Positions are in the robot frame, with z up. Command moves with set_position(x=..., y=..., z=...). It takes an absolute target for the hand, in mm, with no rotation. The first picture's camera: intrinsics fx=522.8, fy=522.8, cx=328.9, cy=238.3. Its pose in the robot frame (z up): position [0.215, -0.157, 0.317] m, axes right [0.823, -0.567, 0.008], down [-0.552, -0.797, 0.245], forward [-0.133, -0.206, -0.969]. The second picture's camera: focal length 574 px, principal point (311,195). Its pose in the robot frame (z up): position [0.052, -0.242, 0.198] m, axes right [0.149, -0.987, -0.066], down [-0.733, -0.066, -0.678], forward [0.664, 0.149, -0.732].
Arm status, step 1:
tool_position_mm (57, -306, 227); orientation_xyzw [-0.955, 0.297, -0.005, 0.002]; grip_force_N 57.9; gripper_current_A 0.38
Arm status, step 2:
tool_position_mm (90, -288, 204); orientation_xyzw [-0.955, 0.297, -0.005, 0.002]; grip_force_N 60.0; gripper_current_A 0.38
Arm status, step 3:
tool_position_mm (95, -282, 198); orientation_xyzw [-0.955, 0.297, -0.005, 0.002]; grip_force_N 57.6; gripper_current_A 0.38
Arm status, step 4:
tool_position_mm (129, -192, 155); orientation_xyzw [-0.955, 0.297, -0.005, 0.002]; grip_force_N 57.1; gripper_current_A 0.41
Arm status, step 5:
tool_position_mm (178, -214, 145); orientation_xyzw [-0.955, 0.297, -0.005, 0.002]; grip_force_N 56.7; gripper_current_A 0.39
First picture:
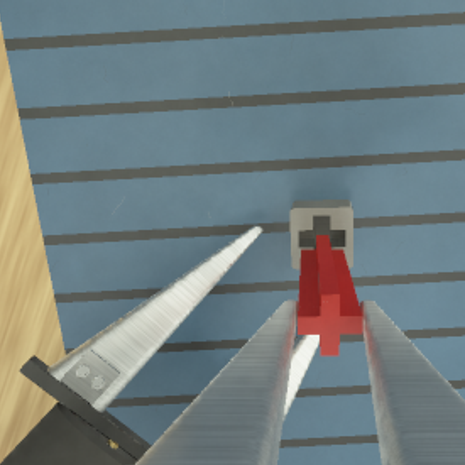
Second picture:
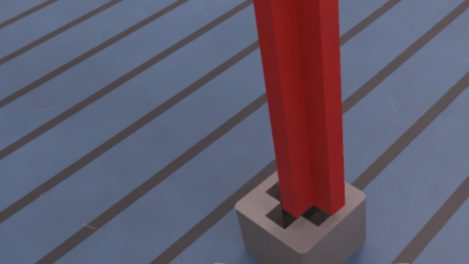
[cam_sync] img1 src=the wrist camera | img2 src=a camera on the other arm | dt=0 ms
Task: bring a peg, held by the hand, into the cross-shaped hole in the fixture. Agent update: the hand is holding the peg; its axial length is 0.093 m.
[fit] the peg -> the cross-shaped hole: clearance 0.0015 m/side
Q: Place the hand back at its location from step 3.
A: set_position(x=95, y=-282, z=198)
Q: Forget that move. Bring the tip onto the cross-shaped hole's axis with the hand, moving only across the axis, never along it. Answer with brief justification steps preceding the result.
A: Now at (178, -214, 145)
Move by (4, 6, 0)
x: 178 + 4 = 182
y: -214 + 6 = -208
z: 145 + 0 = 145
Answer: set_position(x=182, y=-208, z=145)
